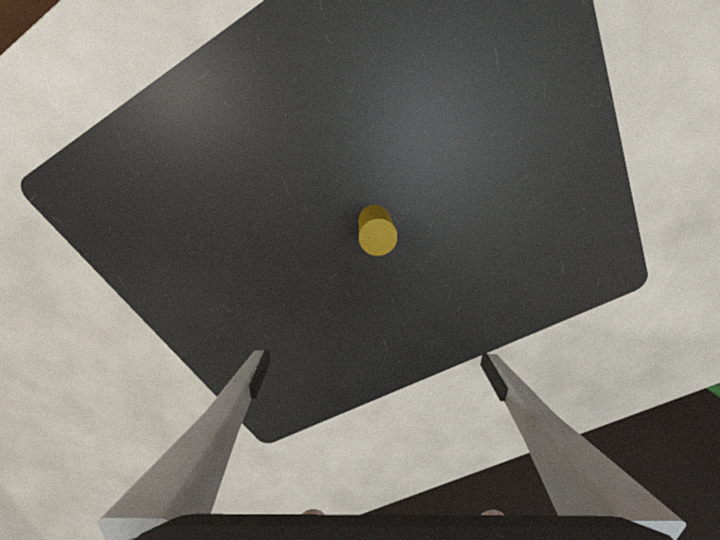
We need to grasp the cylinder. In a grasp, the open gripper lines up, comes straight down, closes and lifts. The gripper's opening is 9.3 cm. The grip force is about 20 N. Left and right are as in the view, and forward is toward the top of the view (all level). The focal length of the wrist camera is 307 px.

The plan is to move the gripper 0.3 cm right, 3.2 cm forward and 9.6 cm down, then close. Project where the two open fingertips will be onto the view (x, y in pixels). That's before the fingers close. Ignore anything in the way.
(306, 228) and (441, 230)

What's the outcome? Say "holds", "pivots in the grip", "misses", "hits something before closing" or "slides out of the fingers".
holds

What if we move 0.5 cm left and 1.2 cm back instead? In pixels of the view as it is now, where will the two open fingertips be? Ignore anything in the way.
(261, 377) and (465, 379)

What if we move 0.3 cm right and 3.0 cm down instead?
(291, 319) and (466, 322)

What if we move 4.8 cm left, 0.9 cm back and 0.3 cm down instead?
(169, 368) and (371, 370)

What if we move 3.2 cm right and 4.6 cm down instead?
(346, 304) and (506, 306)

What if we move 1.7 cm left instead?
(231, 355) and (442, 358)

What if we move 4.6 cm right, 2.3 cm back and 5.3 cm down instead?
(370, 330) and (517, 332)

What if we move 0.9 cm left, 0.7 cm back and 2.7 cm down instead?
(267, 333) and (442, 336)

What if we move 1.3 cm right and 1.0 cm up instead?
(296, 371) and (521, 374)
